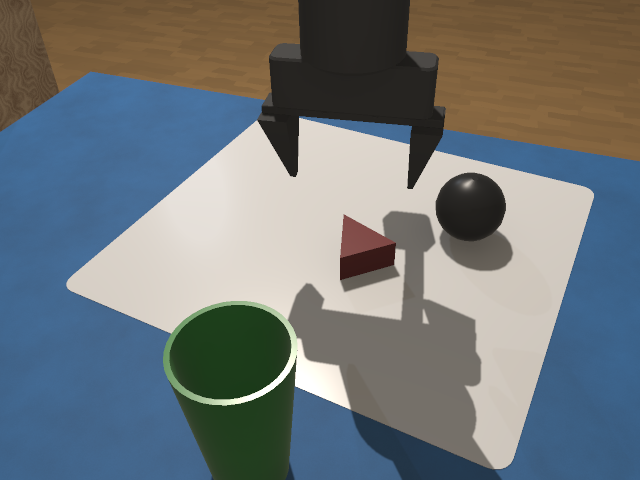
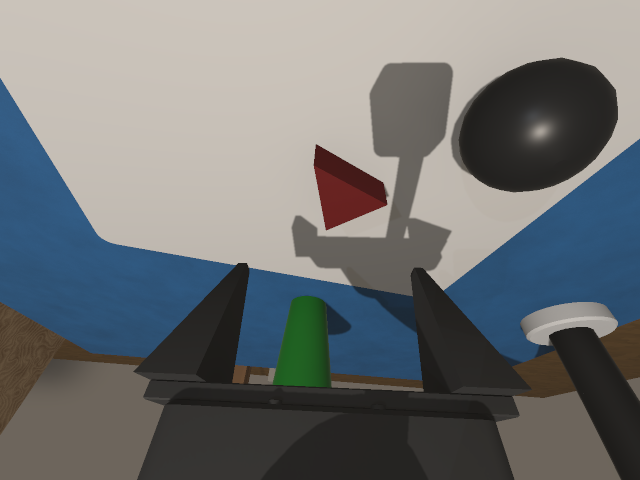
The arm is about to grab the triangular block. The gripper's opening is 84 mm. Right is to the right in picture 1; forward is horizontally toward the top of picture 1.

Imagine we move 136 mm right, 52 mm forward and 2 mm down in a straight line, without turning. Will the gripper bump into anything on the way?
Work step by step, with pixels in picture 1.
Path of the gripper's tip: [351, 180] to [516, 143]
Height above the table: 76 mm to 74 mm
Nothing is in the way.
Answer: No.
